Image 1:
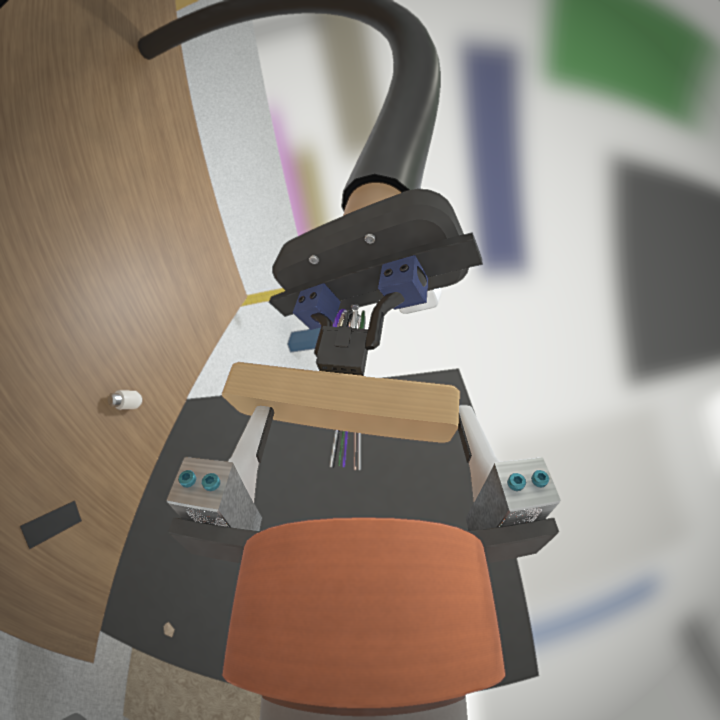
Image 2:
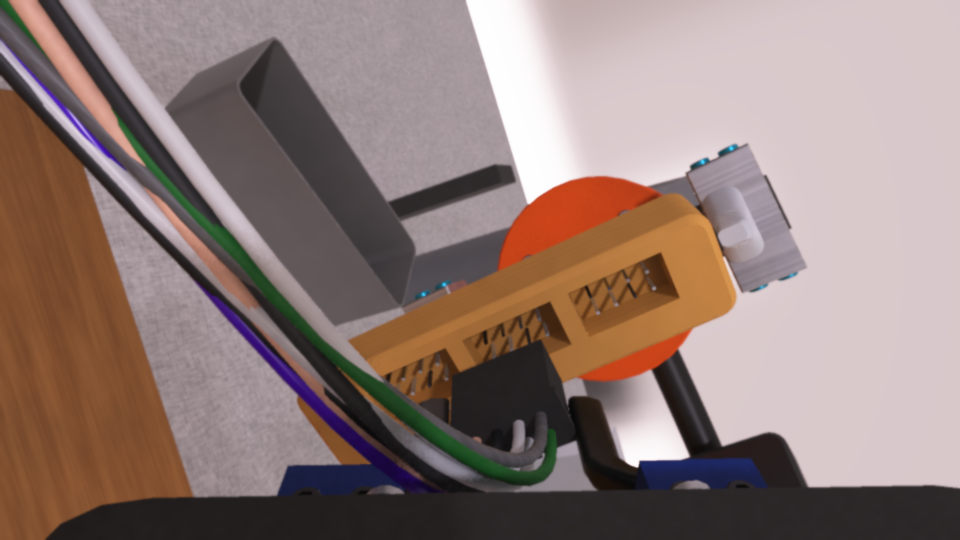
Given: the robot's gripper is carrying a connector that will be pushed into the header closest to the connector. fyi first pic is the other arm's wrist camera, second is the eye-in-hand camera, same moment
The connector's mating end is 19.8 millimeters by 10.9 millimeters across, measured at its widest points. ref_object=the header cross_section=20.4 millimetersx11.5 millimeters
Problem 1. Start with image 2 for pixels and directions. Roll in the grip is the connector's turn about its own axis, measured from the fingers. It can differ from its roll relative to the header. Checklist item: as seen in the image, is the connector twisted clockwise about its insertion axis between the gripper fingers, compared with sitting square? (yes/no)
No

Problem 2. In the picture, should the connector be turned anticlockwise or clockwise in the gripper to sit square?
clockwise

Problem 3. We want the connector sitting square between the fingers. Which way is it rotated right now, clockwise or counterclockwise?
Right now it's rotated counterclockwise, by 25.4°.

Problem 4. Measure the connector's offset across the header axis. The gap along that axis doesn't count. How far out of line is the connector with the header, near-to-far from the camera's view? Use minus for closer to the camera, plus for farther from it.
+4 mm

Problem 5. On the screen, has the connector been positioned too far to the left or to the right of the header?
It has been positioned too far to the left.

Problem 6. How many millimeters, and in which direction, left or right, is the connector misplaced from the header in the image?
3 mm, left
